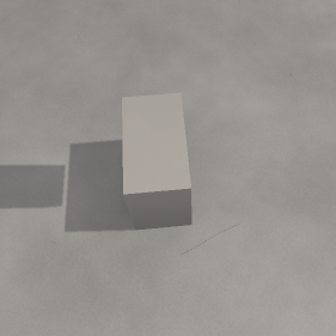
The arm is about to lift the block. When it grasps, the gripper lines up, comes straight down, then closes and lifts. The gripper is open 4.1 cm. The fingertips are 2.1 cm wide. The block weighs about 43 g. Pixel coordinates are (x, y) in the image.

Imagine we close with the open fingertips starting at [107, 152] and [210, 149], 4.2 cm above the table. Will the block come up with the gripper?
No
